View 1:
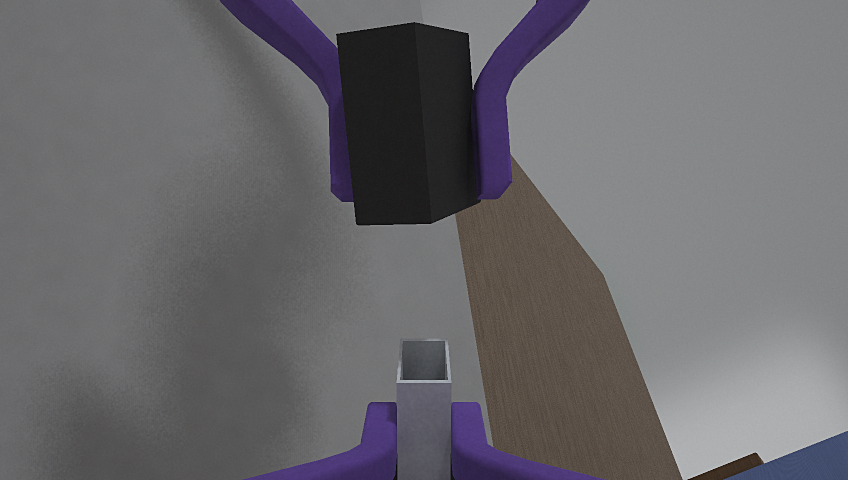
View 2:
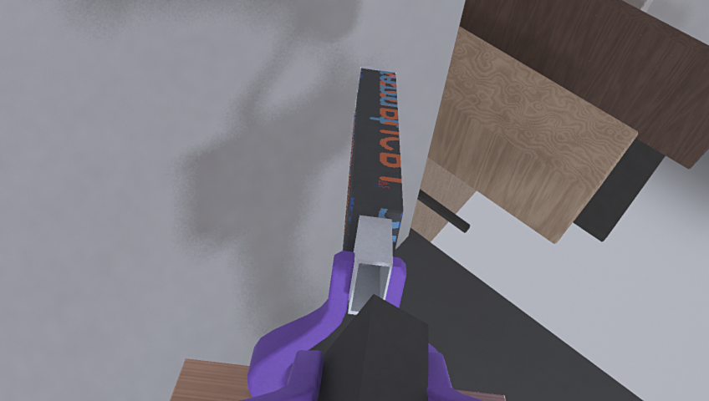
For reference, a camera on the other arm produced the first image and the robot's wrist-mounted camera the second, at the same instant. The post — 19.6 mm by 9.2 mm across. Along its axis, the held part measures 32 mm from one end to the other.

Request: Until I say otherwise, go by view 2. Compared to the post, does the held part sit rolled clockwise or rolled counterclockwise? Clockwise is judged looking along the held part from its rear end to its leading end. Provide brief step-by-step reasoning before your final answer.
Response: Across its leading end, its midline runs from (344, 328) to (397, 357)
Matched to the post, that would run from (340, 337) to (402, 348)
So it's rolled about 23° clockwise
Answer: clockwise
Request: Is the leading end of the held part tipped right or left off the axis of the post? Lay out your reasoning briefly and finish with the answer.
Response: Leading end at (371, 343)
10 mm back along its center line: (367, 375)
If it were straight, that would be at (370, 378)
The difference has a component of 3.6 px left
At about 4.76 px/mm, that's 3.6 / 4.76 = 0.8 mm
Its rear end leans asin(0.8 / 10) = 5° that way, so its leading end points right
Answer: right
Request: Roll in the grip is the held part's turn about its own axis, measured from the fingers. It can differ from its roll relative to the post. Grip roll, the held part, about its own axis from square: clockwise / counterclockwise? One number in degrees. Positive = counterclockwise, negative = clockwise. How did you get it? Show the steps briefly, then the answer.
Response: Across its leading end, its midline runs from (344, 328) to (397, 357)
Square in the fingers, that would run from (340, 340) to (402, 345)
So it's rolled about 32° clockwise
Answer: -32
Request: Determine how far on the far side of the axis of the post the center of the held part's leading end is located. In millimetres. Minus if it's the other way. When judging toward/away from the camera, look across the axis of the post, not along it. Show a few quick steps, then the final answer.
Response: View 2: leading end at (371, 343), post at (369, 289)
View 1: leading end at (422, 213), post at (424, 359)
Let g be the gap along the axis, d the offset away from view 2's camera, and s the offset to the right in view 2
s ≈ 0.6 mm
In view 2 it looks 11.9 mm out along the axis: 0.67 g + 0.74 d = 11.9
In view 1 it looks 26.2 mm out along the axis: 0.91 g - 0.4 d + 0.05 s = 26.2
Solving: g = 25.6 mm, d = -7.1 mm
Answer: -7.1
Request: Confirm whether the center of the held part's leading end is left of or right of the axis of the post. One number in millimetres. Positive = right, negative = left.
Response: +0.6
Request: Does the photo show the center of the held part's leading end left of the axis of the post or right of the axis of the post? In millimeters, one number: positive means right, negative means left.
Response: +0.6
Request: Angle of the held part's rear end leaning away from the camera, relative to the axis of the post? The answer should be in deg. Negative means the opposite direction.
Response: -5
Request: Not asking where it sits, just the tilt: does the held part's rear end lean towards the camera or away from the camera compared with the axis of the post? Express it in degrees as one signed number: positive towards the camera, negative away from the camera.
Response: +5
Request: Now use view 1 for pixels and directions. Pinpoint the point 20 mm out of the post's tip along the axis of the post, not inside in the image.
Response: (424, 252)
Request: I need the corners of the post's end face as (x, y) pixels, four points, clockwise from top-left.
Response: (400, 338), (447, 338), (451, 383), (396, 383)
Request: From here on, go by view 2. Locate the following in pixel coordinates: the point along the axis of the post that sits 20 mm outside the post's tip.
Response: (368, 346)
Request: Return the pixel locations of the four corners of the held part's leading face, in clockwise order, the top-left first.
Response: (373, 292), (428, 323), (369, 388), (317, 361)
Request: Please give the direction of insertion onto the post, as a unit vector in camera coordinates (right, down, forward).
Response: [0.04, -0.56, 0.83]
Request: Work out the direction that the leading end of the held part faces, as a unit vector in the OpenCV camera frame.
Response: [0.11, -0.48, 0.87]
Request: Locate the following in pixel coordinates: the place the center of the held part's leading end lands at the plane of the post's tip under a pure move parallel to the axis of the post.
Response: (372, 269)
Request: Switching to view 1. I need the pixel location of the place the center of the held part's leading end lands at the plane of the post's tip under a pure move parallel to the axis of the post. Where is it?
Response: (422, 344)
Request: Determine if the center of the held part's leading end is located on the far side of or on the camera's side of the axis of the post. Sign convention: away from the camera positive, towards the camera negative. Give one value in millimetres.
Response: +7.1
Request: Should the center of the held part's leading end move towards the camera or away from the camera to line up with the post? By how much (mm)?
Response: 7.1 mm towards
